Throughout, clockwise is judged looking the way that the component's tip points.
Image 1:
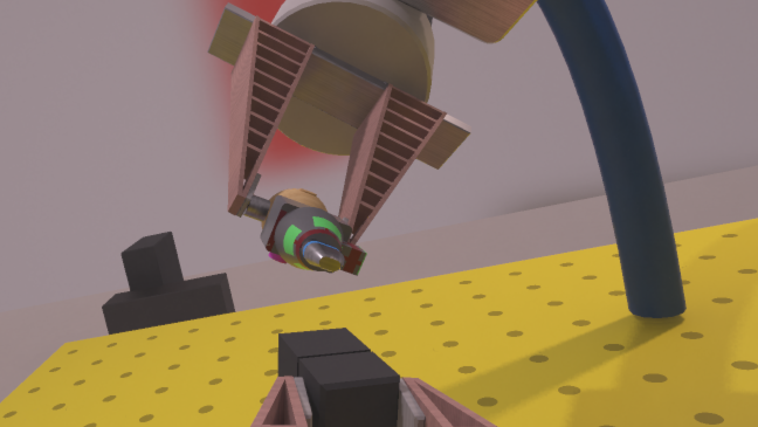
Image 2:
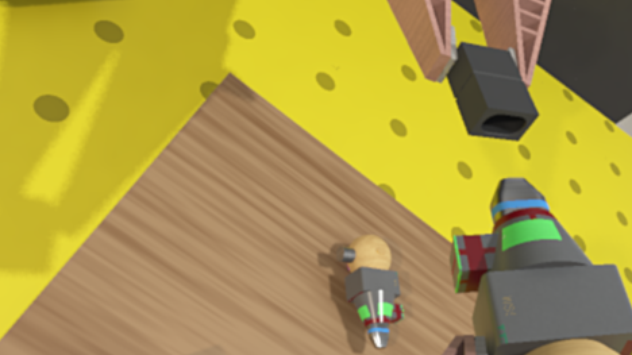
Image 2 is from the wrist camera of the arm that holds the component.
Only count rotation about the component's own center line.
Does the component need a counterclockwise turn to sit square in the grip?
Yes
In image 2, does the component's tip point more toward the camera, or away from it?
Away
